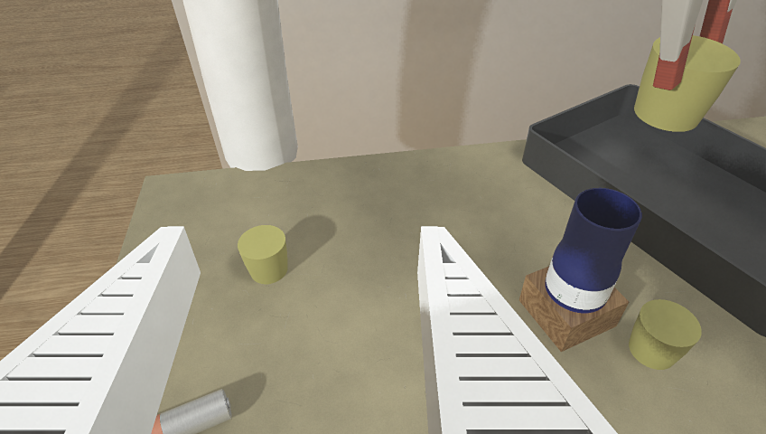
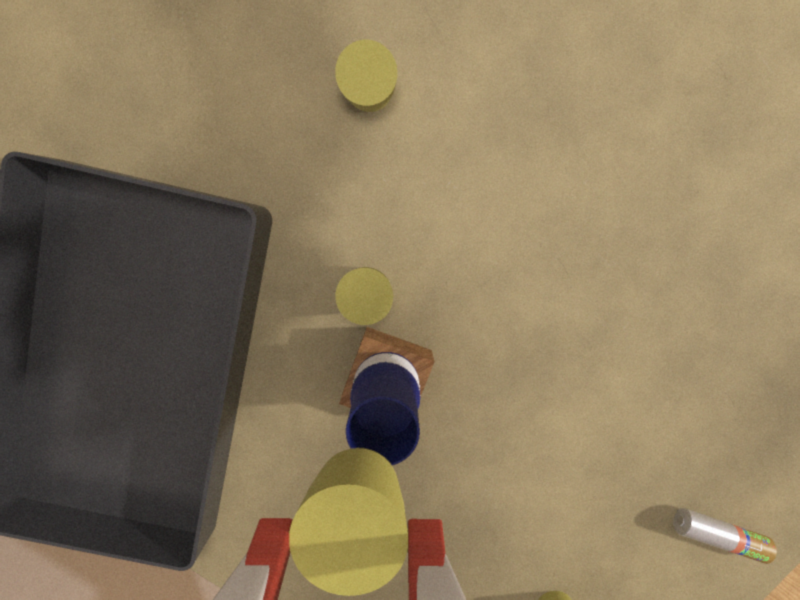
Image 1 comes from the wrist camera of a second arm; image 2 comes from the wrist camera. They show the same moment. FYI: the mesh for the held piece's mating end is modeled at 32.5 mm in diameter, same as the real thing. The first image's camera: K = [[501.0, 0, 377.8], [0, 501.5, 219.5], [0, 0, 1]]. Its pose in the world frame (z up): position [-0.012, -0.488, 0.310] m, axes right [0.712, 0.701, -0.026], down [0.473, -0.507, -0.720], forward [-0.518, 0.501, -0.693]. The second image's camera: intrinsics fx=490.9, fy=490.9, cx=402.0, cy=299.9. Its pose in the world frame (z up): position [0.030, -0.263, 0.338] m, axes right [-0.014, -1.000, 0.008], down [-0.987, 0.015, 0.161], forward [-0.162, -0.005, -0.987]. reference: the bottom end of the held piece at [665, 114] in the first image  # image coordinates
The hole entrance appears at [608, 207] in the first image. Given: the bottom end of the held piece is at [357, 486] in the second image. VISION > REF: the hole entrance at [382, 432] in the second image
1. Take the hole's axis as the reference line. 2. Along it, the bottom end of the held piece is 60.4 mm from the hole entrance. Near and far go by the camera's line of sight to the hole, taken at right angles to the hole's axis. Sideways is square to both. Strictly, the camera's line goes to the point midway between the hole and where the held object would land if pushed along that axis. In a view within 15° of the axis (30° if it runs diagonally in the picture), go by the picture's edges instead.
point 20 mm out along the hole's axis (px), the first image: [618, 180]
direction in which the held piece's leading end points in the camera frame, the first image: [0.00, 0.70, 0.71]
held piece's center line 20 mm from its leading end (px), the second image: [352, 519]
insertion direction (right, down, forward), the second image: [-0.01, -0.16, 0.99]
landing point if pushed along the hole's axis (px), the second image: [368, 418]
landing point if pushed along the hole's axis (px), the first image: [625, 207]
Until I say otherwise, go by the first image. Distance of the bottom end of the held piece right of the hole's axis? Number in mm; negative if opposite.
8
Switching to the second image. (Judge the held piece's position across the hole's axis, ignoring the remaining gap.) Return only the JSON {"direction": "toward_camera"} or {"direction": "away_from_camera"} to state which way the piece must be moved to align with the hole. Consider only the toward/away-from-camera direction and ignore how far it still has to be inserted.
{"direction": "away_from_camera"}
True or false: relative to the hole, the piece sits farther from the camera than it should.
False
